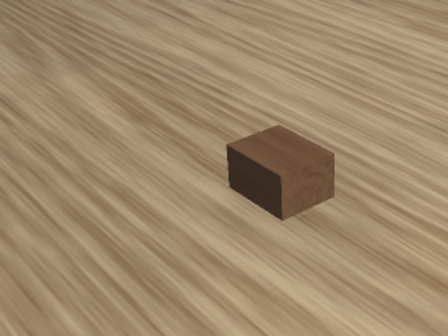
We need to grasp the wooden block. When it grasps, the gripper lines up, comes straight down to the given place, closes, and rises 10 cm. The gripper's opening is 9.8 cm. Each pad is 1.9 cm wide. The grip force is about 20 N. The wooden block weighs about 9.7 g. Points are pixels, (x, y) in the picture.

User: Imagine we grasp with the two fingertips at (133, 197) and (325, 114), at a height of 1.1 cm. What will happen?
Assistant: It's held firmly, and lifts cleanly.
